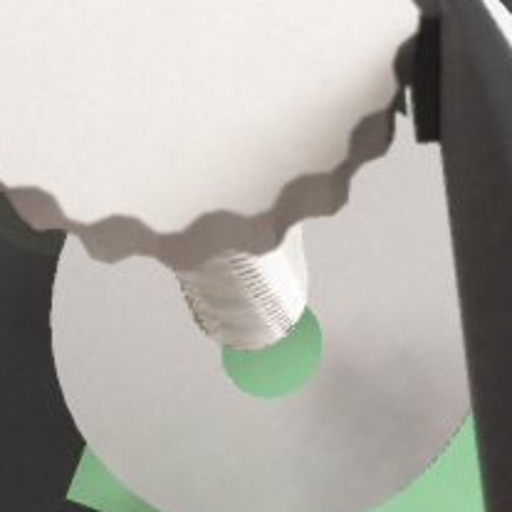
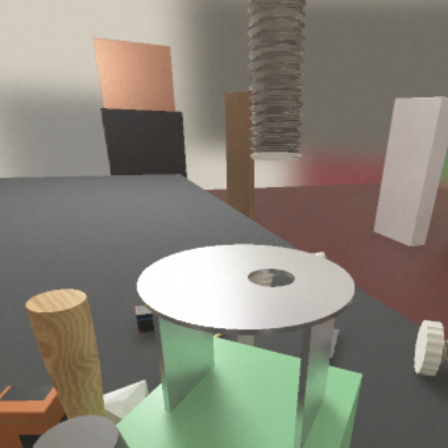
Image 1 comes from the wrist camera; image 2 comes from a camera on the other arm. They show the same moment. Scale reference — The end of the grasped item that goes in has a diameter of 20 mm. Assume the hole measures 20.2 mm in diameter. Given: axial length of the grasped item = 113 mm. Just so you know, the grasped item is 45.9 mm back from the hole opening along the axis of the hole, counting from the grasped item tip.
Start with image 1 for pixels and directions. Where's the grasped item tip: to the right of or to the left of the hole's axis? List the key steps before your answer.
Leading end at (247, 292), hole at (270, 344)
Gap along the axis ≈ 45.9 mm
Pushed straight in, it lands at (301, 343)
Its miss has a component of 31.2 px right
Scale that way ≈ 5.11 px/mm
Offset = 31.2 / 5.11 = 6.1 mm
Answer: Right
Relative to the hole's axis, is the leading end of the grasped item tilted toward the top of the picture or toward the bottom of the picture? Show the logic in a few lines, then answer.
Leading end at (247, 292)
50 mm back along its center line: (223, 196)
If it were straight, that would be at (164, 212)
The difference has a component of 14.3 px toward the top of the picture
At about 7.24 px/mm, that's 14.3 / 7.24 = 2.0 mm
Its tail end leans asin(2.0 / 50) = 2° that way, so its leading end points toward the bottom of the picture
Answer: Down
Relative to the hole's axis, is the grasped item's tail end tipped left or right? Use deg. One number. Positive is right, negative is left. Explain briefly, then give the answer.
Leading end at (247, 292)
50 mm back along its center line: (223, 196)
If it were straight, that would be at (164, 212)
The difference has a component of 57.5 px right
At about 7.24 px/mm, that's 57.5 / 7.24 = 7.9 mm
Its tail end leans asin(7.9 / 50) = 9° that way, so its leading end points left
Answer: 9
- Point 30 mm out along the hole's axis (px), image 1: (234, 313)
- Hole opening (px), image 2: (271, 277)
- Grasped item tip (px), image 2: (276, 159)
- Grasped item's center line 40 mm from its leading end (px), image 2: (276, 33)
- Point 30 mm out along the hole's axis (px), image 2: (273, 205)
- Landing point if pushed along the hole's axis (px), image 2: (272, 272)
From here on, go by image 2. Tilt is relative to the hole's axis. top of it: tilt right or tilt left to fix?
right
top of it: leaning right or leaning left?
left
